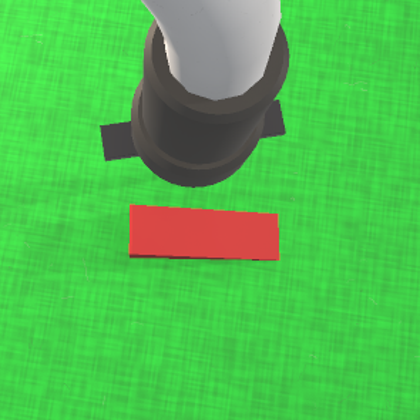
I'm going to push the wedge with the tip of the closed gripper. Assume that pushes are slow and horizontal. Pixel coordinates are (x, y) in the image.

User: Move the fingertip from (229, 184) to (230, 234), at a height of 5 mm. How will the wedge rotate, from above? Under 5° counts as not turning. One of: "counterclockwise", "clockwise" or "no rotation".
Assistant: clockwise
